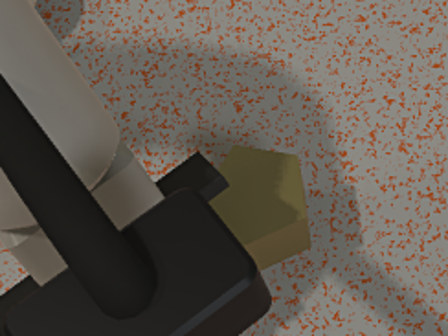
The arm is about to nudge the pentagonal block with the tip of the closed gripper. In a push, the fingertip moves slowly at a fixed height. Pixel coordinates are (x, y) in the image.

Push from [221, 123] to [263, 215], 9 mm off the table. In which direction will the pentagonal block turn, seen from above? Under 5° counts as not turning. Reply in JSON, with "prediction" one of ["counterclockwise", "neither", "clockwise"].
{"prediction": "neither"}
